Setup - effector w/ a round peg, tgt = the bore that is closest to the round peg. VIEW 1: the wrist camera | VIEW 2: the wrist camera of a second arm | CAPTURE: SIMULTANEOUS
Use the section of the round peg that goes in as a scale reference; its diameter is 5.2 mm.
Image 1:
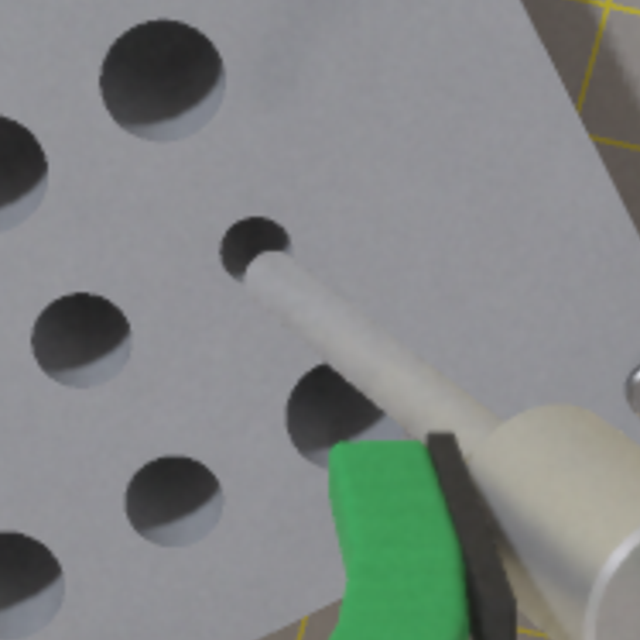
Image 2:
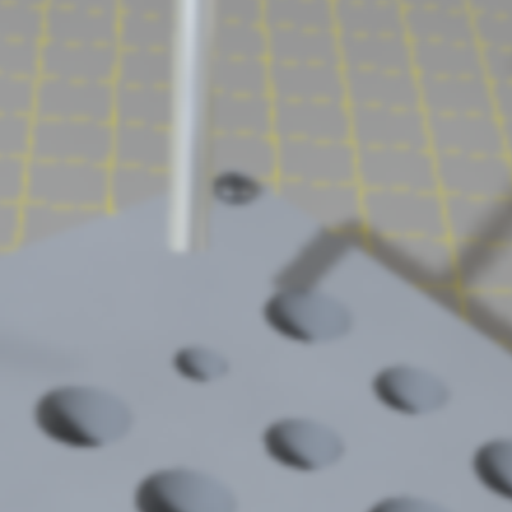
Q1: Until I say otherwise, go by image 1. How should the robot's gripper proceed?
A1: Tilt the round peg's tail end 19° left and 5° to the near side, pivoting on its leading end. Shift the round peg 0.9 mm left and 3.5 mm to the far side. Then guide it straight in.
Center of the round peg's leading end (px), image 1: (270, 277)
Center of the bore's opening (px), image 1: (256, 251)
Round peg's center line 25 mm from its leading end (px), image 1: (393, 377)
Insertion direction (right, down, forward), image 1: [0.00, -0.24, 0.97]
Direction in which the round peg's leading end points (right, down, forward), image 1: [-0.33, -0.23, 0.91]
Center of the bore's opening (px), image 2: (200, 363)
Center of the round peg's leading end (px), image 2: (188, 247)
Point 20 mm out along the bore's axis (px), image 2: (218, 236)
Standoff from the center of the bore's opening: 18.4 mm
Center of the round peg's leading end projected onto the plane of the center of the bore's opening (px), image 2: (173, 364)
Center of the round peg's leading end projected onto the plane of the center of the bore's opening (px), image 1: (258, 216)
